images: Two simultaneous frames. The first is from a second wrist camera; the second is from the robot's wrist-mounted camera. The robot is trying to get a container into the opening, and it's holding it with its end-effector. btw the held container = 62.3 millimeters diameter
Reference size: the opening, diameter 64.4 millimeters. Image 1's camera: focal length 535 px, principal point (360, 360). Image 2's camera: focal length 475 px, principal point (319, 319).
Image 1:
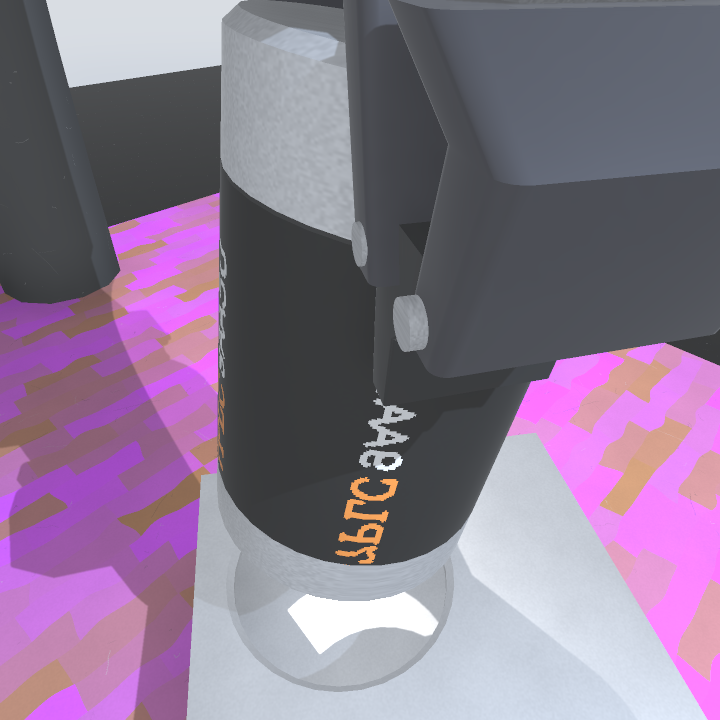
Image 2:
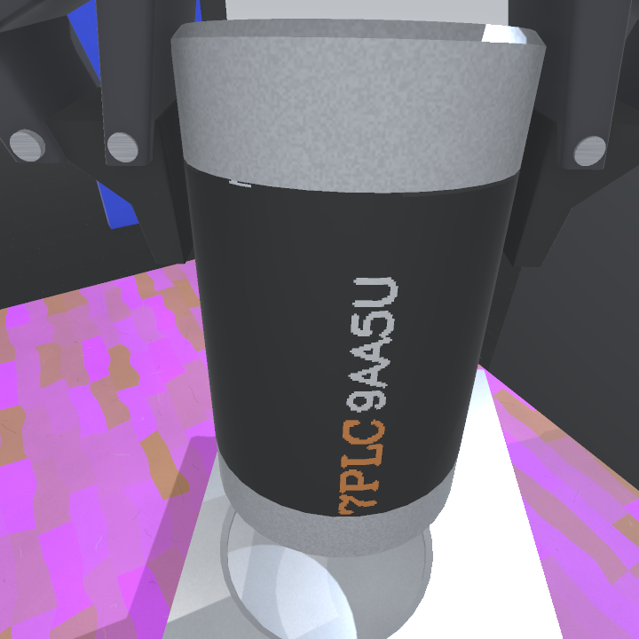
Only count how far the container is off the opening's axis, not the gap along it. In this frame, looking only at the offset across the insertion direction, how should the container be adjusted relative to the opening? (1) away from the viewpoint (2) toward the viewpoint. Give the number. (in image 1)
1
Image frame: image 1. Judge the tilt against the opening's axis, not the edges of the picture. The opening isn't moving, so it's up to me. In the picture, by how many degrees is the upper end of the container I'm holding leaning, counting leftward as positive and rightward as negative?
-8°
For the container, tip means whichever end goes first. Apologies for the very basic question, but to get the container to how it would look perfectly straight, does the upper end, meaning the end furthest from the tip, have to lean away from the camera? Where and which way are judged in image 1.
No
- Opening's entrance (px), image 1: (340, 567)
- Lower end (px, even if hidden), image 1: (342, 489)
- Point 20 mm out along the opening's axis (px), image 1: (340, 528)
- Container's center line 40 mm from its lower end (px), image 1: (369, 366)
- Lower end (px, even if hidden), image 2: (335, 458)
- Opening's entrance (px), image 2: (326, 533)
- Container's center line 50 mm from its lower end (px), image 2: (343, 294)
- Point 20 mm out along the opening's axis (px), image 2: (328, 498)
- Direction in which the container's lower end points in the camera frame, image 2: [-0.02, 0.88, 0.48]
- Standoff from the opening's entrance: 39 mm
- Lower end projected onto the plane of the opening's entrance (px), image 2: (330, 532)
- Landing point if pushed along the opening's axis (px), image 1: (342, 570)
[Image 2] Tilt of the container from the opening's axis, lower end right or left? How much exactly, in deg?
Right, 1°
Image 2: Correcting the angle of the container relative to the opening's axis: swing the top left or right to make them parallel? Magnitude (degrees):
Right, 1°
